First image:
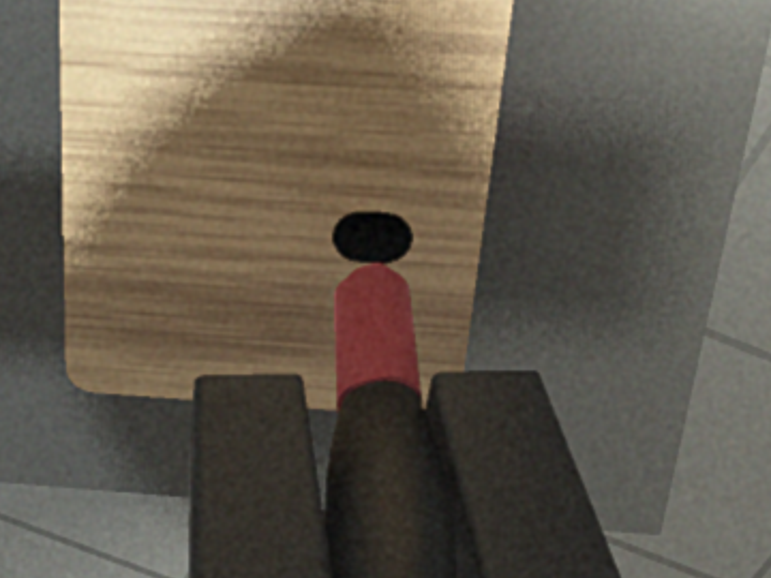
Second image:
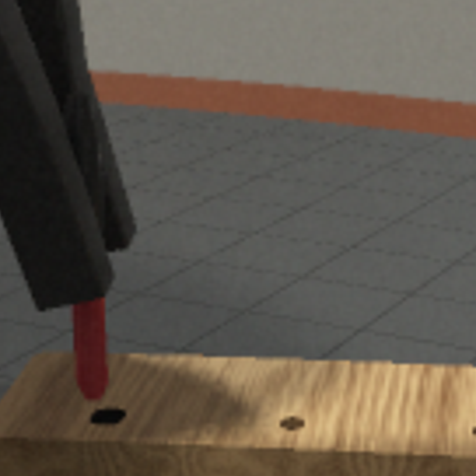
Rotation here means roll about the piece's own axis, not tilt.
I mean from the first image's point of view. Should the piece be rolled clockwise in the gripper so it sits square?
Yes
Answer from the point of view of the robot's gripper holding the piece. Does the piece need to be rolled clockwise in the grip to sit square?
Yes
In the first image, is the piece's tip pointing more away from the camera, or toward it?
Away
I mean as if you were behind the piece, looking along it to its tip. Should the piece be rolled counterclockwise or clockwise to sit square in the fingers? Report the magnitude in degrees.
21 degrees clockwise
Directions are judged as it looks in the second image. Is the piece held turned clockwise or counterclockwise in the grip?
Counterclockwise
